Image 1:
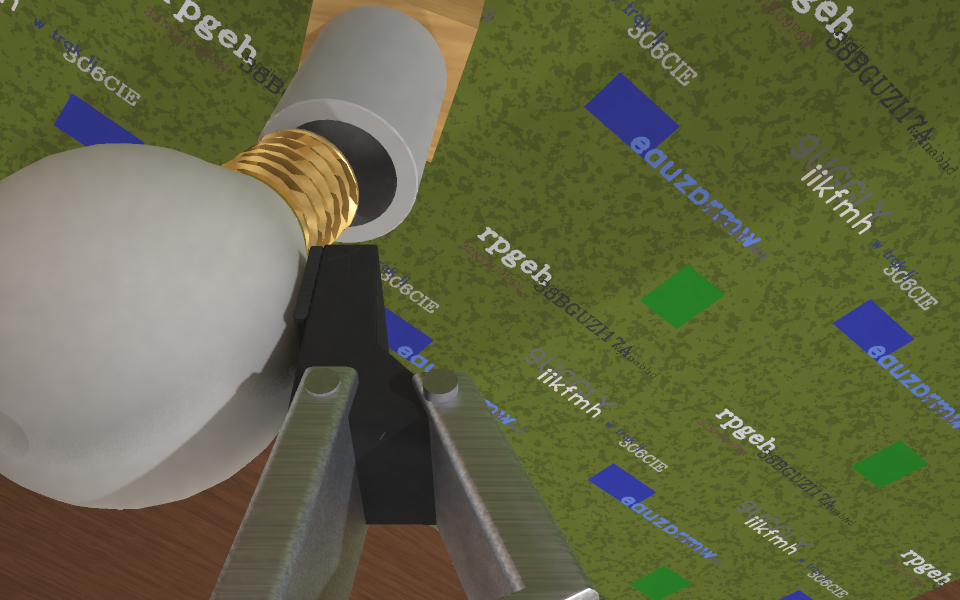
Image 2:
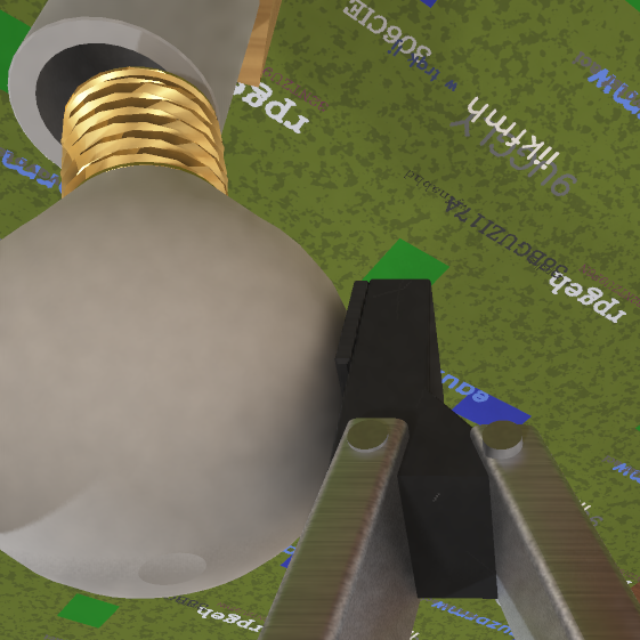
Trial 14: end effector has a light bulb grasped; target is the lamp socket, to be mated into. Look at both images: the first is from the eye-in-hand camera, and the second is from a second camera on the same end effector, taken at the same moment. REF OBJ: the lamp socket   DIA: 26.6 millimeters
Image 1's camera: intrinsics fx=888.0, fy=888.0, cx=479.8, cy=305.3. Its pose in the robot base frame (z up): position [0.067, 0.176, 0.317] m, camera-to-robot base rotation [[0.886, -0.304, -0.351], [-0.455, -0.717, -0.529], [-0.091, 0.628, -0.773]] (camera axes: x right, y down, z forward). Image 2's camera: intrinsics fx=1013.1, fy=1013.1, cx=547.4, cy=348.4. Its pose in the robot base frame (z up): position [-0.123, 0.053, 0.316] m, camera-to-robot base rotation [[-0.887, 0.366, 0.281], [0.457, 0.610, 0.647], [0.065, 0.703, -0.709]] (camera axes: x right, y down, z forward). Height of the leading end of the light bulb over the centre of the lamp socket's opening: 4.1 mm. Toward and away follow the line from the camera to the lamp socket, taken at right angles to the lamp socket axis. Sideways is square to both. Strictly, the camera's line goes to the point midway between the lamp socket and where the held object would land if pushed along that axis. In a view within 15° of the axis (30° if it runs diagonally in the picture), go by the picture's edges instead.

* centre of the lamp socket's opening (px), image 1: (335, 175)
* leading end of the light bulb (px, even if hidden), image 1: (306, 183)
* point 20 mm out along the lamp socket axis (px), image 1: (314, 227)
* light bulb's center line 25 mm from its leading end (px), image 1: (245, 233)
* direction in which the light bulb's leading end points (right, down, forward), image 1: [0.30, -0.49, 0.82]
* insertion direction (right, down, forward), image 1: [0.09, -0.63, 0.77]
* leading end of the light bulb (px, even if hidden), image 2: (142, 124)
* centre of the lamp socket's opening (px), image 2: (116, 112)
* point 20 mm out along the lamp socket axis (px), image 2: (87, 177)
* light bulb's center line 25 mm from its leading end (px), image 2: (149, 223)
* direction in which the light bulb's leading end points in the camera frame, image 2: [-0.27, -0.77, 0.58]
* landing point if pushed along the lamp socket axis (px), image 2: (148, 111)
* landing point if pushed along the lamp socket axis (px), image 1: (310, 173)
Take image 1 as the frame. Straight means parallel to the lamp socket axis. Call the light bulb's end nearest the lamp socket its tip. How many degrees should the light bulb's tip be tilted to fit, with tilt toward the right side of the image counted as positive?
-14°
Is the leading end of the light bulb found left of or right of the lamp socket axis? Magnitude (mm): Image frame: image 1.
5 mm left
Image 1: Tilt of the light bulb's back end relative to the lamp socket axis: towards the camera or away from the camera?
towards
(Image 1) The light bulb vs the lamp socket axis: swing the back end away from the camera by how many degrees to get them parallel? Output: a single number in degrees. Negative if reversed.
2
